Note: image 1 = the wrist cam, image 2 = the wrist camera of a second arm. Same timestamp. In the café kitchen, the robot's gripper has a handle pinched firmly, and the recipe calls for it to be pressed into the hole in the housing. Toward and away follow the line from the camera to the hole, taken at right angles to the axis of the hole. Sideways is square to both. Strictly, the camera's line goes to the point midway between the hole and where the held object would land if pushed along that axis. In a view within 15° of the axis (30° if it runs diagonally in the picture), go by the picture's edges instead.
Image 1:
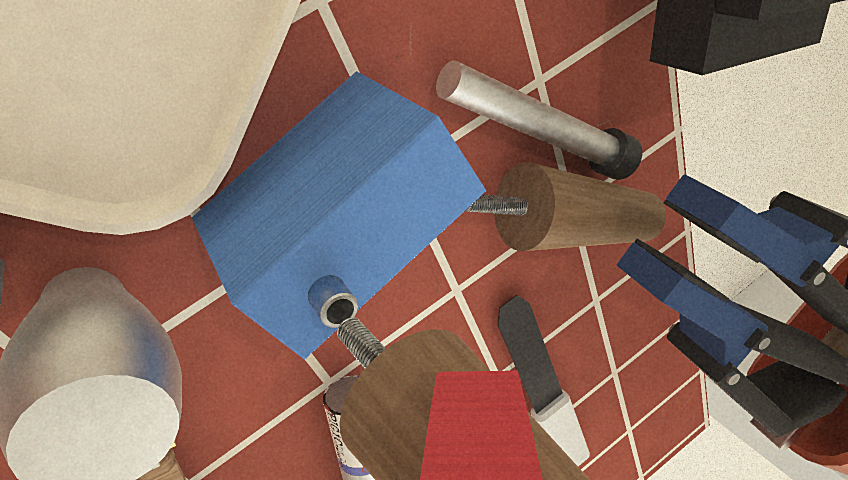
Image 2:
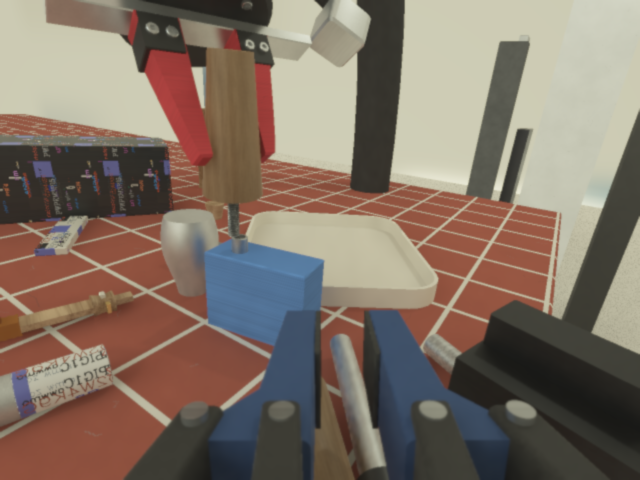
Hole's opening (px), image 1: (340, 311)
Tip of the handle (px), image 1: (348, 328)
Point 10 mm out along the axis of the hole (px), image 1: (358, 337)
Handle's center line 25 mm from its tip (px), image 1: (411, 399)
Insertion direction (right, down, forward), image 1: [-0.48, -0.43, 0.76]
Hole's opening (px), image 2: (239, 236)
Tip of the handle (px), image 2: (233, 234)
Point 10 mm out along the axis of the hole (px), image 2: (239, 219)
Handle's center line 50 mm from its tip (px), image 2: (232, 139)
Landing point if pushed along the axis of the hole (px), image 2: (233, 238)
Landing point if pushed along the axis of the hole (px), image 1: (345, 323)

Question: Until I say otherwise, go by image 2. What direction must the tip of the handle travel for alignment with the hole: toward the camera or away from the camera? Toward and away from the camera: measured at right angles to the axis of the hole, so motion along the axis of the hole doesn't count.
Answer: Away

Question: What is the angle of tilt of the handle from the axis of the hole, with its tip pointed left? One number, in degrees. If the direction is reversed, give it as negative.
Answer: 0

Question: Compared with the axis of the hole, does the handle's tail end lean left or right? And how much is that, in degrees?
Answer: 0°

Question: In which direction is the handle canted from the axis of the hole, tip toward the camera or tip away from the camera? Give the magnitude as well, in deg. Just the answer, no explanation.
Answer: Away, 6°
